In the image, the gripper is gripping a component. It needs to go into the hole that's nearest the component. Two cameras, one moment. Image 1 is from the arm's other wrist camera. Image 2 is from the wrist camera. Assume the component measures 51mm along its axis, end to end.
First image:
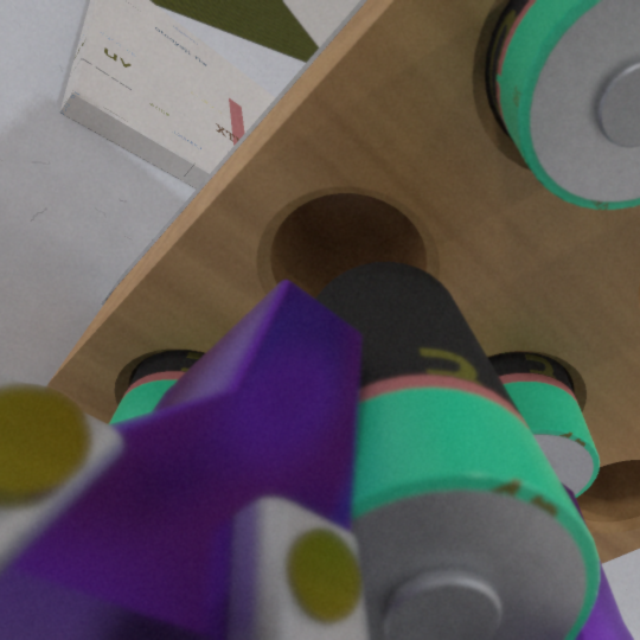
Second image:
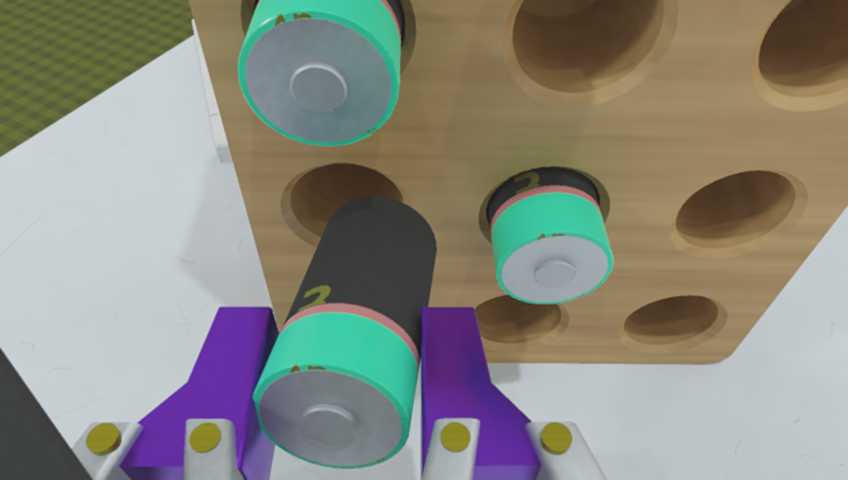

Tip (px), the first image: [383, 336]
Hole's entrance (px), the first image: [348, 272]
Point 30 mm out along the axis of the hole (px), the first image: [337, 399]
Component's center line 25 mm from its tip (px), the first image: [402, 424]
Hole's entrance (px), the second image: [347, 212]
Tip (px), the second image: [380, 244]
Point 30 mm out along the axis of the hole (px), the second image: [335, 316]
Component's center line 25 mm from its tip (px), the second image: [359, 317]
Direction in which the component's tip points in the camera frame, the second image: [0.10, -0.57, 0.82]
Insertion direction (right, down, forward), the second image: [-0.01, -0.75, 0.66]
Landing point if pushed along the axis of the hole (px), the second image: [382, 212]
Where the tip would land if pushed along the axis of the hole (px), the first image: [383, 299]
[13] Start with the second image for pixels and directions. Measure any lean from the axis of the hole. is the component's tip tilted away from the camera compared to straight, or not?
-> yes
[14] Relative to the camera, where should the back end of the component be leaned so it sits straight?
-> Away from the camera
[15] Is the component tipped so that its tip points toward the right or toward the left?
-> Its tip points toward the right.
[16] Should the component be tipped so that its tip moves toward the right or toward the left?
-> Its tip should move toward the left.
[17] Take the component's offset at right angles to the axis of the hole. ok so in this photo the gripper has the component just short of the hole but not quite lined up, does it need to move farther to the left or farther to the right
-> farther to the left
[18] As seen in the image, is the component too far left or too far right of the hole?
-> Too far right
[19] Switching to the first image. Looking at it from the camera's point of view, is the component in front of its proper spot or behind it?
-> behind
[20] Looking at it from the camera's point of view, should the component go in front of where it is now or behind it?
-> front
